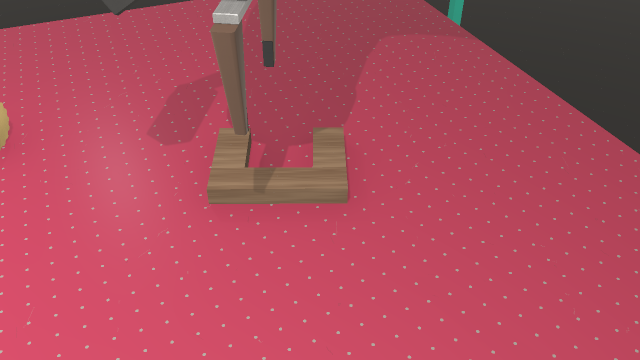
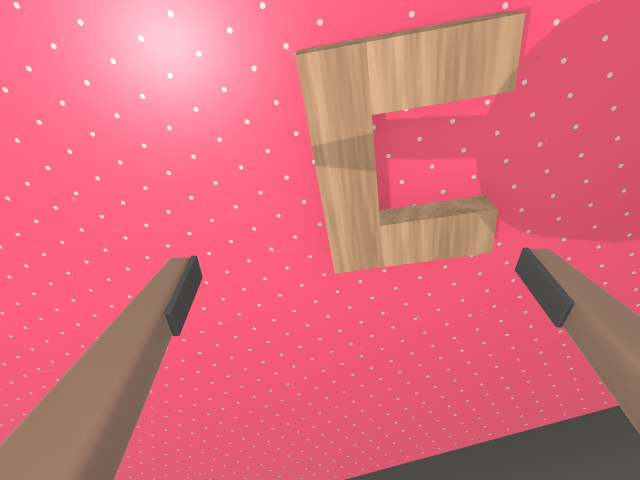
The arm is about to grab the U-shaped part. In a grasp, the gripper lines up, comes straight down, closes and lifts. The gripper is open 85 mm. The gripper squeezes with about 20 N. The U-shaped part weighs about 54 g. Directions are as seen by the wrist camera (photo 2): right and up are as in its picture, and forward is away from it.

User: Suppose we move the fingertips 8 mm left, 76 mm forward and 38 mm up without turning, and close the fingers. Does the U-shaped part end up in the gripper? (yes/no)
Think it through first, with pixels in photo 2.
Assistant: Open fingertips: (235, 176) and (412, 171)
Their height above the table: 6 mm
Way in: clear.
The fingers overlap it by 9 mm from their tips.
Width at the pads: 27 mm
Once gripped, the pads press on it about 5° from head-on.
Weight: about 54 g
Center of mass: (391, 166), 22 mm horizontally from the middle of where it's gripped
The pads can hold that.
Answer: yes
